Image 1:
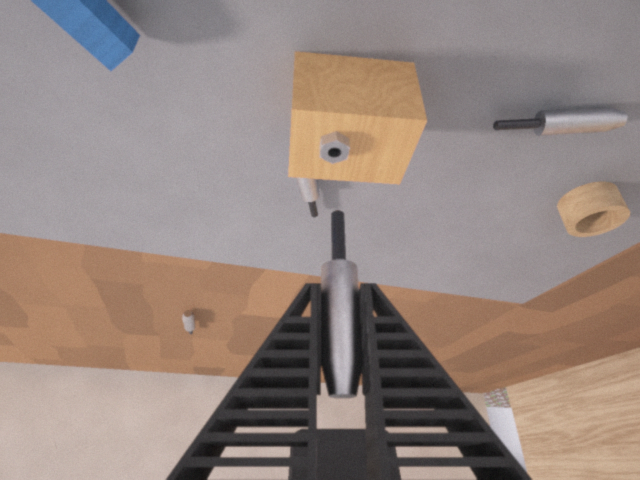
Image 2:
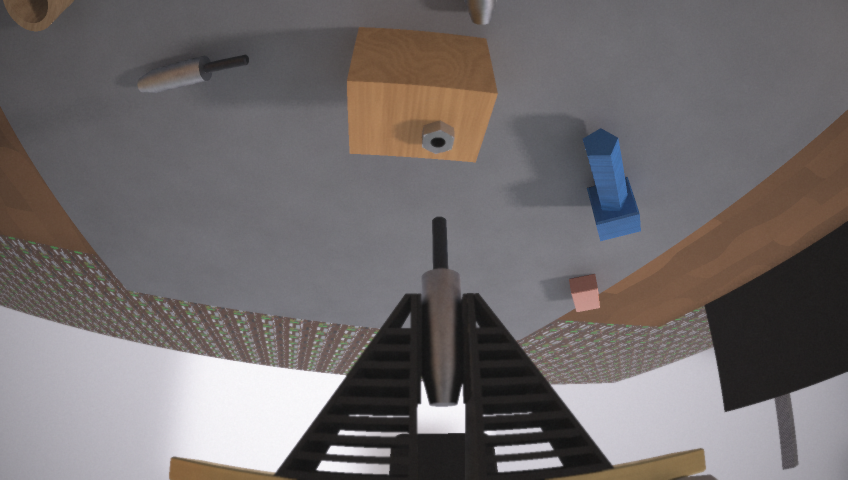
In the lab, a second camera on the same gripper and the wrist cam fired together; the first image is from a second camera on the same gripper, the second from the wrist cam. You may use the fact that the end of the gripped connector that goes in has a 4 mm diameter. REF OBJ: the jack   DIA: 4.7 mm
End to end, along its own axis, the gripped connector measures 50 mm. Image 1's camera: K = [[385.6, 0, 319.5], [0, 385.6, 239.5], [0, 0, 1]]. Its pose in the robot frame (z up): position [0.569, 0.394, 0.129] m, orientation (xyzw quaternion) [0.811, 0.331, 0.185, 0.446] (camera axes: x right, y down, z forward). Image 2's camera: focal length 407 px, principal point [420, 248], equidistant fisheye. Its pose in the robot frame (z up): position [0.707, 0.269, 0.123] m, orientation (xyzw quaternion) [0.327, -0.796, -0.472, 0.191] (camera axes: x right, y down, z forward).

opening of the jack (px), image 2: [438, 142]
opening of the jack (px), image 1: [334, 152]
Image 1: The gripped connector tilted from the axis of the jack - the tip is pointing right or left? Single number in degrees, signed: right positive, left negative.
0
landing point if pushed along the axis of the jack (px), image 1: [335, 146]
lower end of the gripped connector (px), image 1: [337, 212]
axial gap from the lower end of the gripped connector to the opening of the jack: 27 mm
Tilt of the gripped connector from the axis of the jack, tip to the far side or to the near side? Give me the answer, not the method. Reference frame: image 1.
near side
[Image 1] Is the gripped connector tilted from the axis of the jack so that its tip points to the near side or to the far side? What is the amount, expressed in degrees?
near side, 2 degrees
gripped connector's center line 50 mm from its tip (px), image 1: [342, 395]
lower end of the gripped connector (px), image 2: [439, 219]
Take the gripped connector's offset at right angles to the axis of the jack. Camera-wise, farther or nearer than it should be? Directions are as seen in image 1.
Nearer
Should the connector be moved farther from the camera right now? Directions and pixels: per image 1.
Yes
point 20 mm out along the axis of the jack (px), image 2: [439, 193]
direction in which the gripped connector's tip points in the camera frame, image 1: [0.00, -0.86, 0.51]
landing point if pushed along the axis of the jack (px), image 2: [437, 147]
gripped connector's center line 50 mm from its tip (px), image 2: [443, 403]
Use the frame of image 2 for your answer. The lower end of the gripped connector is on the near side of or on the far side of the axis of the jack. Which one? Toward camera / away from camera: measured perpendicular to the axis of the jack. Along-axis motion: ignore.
far side
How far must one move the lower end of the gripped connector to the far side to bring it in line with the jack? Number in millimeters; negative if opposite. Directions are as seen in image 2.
-3
